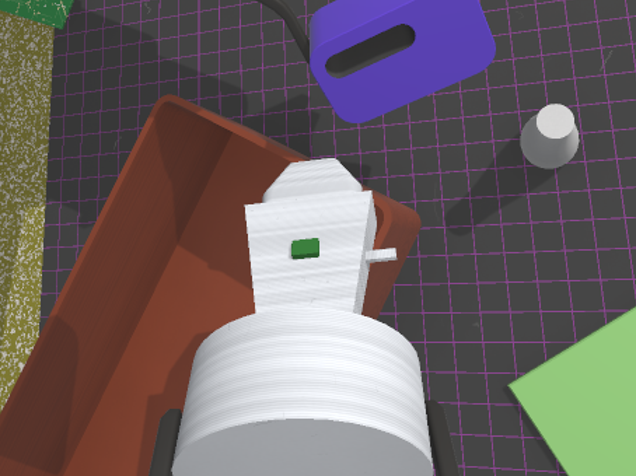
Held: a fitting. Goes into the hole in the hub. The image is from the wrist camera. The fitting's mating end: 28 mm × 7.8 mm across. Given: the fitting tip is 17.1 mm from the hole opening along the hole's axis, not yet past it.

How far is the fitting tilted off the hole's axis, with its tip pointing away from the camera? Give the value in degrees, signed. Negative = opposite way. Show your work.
Tip at [313, 165]
50 mm back along its center line: [308, 307]
If it were straight, that would be at [315, 299]
The difference has a component of 8.6 px away from the camera
At about 2.97 px/mm, that's 8.6 / 2.97 = 2.9 mm
Its back end leans asin(2.9 / 50) = 3° that way, so its tip points towards the camera
Answer: -3
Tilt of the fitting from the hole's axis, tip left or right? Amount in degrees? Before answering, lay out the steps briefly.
Tip at [313, 165]
50 mm back along its center line: [308, 307]
If it were straight, that would be at [315, 299]
The difference has a component of 8.0 px left
At about 4.39 px/mm, that's 8.0 / 4.39 = 1.8 mm
Its back end leans asin(1.8 / 50) = 2° that way, so its tip points right
Answer: 2° right
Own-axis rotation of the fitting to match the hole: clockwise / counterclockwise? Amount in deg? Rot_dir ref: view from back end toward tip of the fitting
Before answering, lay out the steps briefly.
Across its tip, its midline runs from [288, 168] to [338, 162]
Matched to the hole, that would run from [290, 174] to [336, 156]
So it's rolled about 18° clockwise
Answer: 18° counterclockwise
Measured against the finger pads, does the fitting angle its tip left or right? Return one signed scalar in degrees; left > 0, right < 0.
-3
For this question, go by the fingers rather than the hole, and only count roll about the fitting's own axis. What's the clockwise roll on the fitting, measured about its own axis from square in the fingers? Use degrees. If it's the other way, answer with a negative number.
-10
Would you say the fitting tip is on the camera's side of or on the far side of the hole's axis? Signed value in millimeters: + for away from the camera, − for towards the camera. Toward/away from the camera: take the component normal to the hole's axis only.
27.0
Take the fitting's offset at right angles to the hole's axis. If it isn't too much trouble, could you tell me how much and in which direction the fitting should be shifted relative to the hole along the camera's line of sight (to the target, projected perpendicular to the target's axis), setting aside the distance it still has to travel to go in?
27.0 mm toward the camera
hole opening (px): [369, 51]
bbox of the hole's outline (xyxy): [325, 24, 415, 78]
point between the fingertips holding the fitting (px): [303, 409]
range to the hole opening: 17.8 cm
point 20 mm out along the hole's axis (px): [376, 85]
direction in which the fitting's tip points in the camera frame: [0.01, -0.60, 0.80]
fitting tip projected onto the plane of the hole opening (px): [312, 133]
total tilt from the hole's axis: 4°
